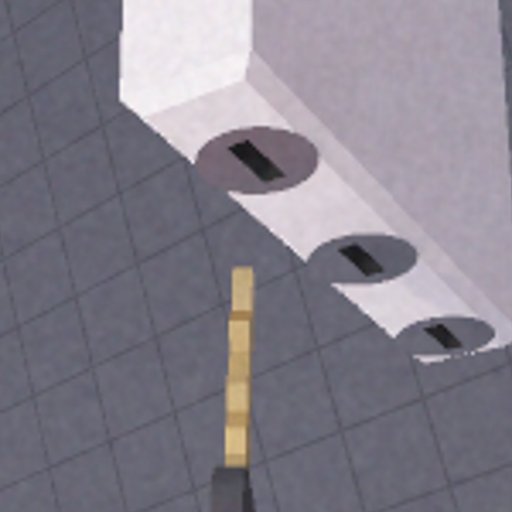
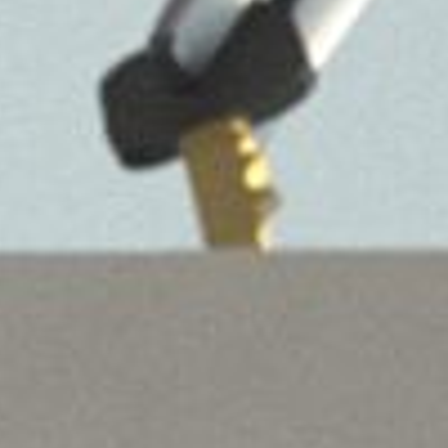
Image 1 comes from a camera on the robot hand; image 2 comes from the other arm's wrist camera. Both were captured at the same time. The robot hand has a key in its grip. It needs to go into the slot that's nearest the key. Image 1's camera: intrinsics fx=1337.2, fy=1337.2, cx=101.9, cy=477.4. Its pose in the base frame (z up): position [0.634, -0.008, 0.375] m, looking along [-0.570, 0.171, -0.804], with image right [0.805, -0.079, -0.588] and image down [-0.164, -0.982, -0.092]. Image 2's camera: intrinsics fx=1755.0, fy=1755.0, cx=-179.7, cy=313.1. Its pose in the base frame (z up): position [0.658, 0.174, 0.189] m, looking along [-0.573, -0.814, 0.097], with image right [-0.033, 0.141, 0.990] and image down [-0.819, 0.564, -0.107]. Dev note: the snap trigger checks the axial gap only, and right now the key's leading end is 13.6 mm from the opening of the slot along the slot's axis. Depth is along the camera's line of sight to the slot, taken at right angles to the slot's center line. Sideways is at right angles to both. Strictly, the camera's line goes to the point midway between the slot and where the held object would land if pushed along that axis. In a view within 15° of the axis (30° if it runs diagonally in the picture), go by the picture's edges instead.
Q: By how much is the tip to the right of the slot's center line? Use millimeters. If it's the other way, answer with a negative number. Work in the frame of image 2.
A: -0.8
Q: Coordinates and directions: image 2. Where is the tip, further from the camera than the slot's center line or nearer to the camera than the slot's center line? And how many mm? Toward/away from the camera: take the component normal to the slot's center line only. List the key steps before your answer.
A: Image 2: tip at (251, 251), slot at (279, 317)
Image 1: tip at (243, 272), slot at (256, 161)
Let g be the gap along the axis, d the offset away from image 2's camera, and s the offset to the right in image 2
s ≈ -0.8 mm
In image 2 it looks 6.8 mm out along the axis: 0.6 g - 0.8 d = 6.8
In image 1 it looks 12.1 mm out along the axis: 0.85 g + 0.11 d - 0.52 s = 12.1
Solving: g = 13.5 mm, d = 1.6 mm
=> Further, 1.6 mm
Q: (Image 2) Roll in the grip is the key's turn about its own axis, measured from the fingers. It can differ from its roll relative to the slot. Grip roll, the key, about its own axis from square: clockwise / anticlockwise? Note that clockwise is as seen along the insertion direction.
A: Anticlockwise
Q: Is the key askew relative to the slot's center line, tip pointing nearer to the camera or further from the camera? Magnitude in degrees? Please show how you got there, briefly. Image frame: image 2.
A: Tip at (251, 251)
30 mm back along its center line: (211, 111)
If it were straight, that would be at (211, 103)
The difference has a component of 7.5 px further from the camera
At about 7.89 px/mm, that's 7.5 / 7.89 = 1.0 mm
Its tail end leans asin(1.0 / 30) = 2° that way, so its tip points nearer to the camera
=> Nearer, 2 degrees
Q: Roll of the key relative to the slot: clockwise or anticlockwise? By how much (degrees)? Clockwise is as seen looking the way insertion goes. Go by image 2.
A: Clockwise, 26 degrees
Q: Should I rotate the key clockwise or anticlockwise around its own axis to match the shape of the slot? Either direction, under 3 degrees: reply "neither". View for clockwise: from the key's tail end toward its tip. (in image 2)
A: Anticlockwise
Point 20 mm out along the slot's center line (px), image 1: (257, 319)
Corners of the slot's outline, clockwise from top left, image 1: (226, 147), (248, 139), (286, 175), (265, 182)
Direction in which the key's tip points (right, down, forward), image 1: [0.06, -0.95, 0.31]
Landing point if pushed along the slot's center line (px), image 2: (274, 334)
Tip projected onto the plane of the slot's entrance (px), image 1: (243, 167)
